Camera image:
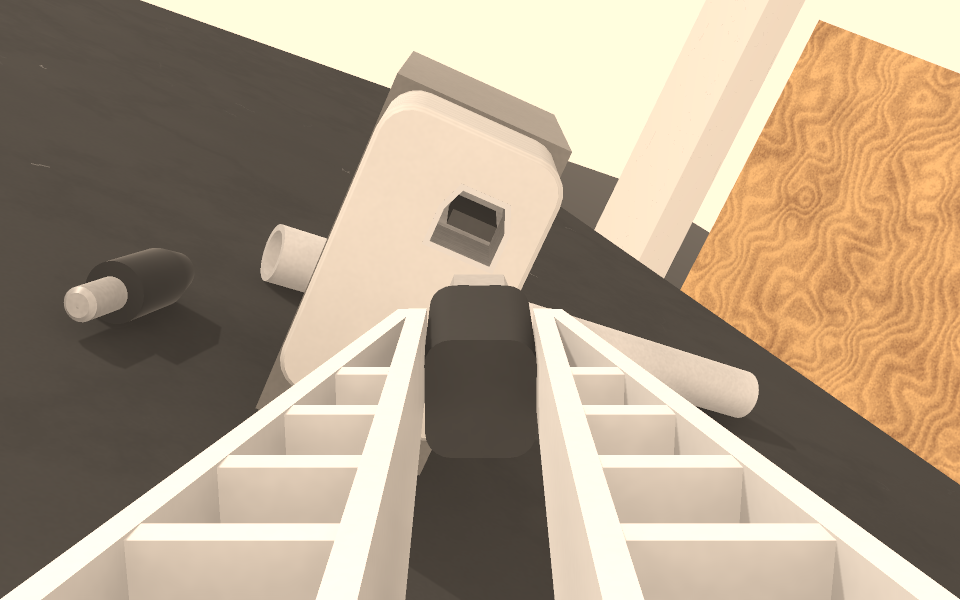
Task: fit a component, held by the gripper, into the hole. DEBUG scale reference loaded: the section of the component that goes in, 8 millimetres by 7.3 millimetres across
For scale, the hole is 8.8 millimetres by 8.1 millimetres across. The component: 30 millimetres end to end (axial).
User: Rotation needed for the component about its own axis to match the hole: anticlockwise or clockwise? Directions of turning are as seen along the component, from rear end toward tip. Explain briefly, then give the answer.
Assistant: Across its tip, its midline runs from (444, 304) to (513, 304)
Matched to the hole, that would run from (446, 290) to (510, 318)
So it's rolled about 24° anticlockwise
So: Clockwise
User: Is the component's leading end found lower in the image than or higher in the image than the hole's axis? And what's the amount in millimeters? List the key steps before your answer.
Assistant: Tip at (478, 304), hole at (471, 227)
Gap along the axis ≈ 24.0 mm
Pushed straight in, it lands at (479, 254)
Its miss has a component of 27.6 px toward the bottom of the picture
Scale that way ≈ 7.3 px/mm
Offset = 27.6 / 7.3 = 3.8 mm
So: Lower, 3.8 mm
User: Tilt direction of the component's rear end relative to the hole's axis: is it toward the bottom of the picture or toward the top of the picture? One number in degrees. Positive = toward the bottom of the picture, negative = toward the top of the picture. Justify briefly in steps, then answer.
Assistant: Tip at (478, 304)
20 mm back along its center line: (479, 363)
If it were straight, that would be at (478, 361)
The difference has a component of 1.7 px toward the bottom of the picture
At about 9.61 px/mm, that's 1.7 / 9.61 = 0.2 mm
Its rear end leans asin(0.2 / 20) = 1° that way, so its tip points toward the top of the picture
So: +1
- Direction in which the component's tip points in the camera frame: [-0.01, -0.28, 0.96]
